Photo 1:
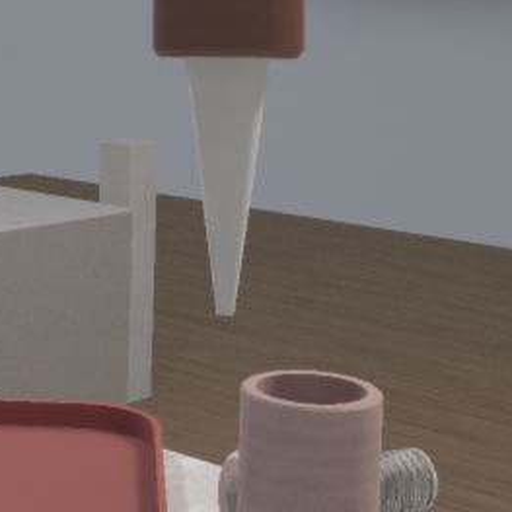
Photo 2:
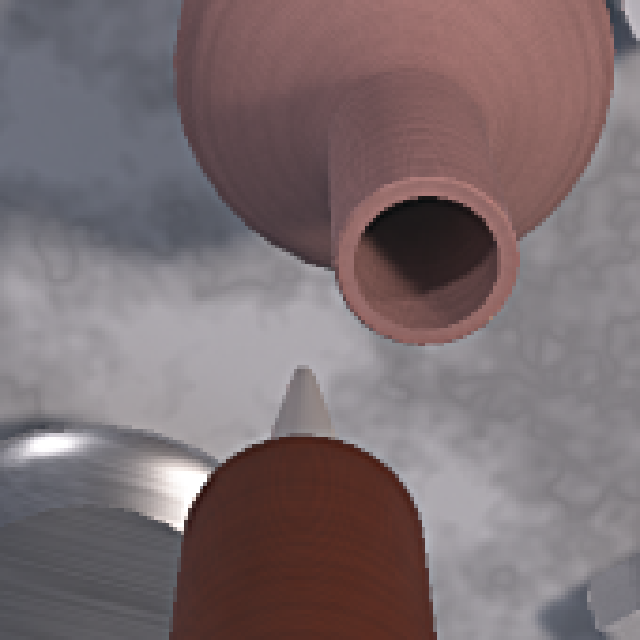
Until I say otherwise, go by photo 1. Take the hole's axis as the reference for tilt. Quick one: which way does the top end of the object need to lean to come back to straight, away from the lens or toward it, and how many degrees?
Toward the lens, 4°
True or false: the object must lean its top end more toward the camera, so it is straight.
True
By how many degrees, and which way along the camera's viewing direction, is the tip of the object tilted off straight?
4° toward the camera
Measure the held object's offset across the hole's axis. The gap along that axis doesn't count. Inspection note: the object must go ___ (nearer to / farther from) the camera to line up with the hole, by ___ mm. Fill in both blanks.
Farther from, 9.3 mm
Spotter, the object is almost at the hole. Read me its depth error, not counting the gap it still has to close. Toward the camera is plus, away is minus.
+9.3 mm
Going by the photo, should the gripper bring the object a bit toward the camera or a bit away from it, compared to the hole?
A bit away from the camera, 9.3 mm.
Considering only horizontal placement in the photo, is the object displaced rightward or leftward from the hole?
It's displaced leftward.
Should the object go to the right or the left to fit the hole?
It should go to the right.
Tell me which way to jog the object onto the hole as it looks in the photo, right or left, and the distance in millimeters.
Right, 12.5 millimeters
